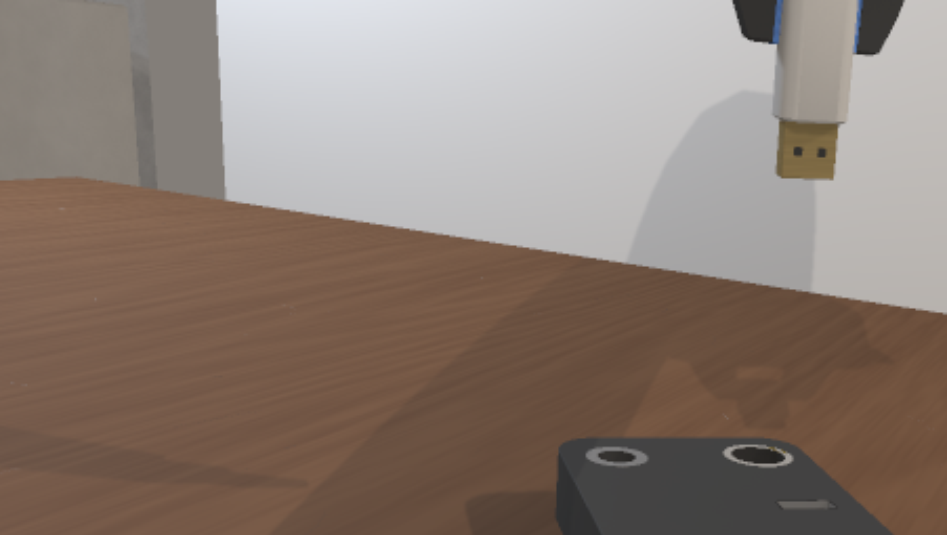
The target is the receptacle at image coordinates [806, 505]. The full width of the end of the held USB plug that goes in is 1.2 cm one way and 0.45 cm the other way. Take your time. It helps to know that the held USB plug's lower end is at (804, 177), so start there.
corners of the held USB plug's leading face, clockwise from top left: (775, 174), (827, 176), (834, 180), (781, 178)
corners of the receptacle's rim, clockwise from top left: (776, 501), (828, 500), (836, 508), (783, 509)
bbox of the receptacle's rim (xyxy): [776, 500, 836, 509]
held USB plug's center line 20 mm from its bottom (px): (812, 80)
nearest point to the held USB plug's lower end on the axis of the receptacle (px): (841, 188)
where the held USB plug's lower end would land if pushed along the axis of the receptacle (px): (774, 477)
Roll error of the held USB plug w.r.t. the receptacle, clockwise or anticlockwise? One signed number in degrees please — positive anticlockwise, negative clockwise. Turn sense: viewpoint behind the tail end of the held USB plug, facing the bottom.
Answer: -2
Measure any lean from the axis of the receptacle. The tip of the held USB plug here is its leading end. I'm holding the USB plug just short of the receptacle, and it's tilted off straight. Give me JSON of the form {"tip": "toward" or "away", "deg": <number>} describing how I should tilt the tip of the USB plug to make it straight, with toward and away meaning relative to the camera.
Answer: {"tip": "toward", "deg": 4}
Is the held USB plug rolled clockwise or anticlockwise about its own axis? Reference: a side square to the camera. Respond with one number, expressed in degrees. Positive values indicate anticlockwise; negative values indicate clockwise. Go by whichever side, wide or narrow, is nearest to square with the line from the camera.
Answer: 18
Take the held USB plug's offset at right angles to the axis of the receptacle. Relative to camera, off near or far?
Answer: Far
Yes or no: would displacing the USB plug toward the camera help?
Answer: Yes
